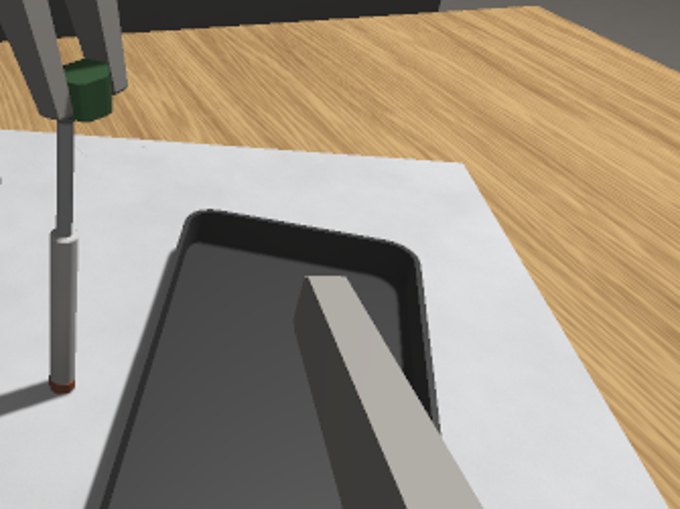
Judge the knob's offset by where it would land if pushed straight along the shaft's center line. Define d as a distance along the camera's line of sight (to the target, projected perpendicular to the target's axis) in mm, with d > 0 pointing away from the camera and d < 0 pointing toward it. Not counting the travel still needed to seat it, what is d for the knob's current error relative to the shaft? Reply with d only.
6
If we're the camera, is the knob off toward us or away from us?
away from us
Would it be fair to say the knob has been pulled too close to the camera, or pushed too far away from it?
pushed
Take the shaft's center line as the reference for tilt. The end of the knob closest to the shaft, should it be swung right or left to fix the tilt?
It should be swung left.
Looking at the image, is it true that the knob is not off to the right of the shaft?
No
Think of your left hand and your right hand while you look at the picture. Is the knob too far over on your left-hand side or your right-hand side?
It's too far over on the right-hand side.
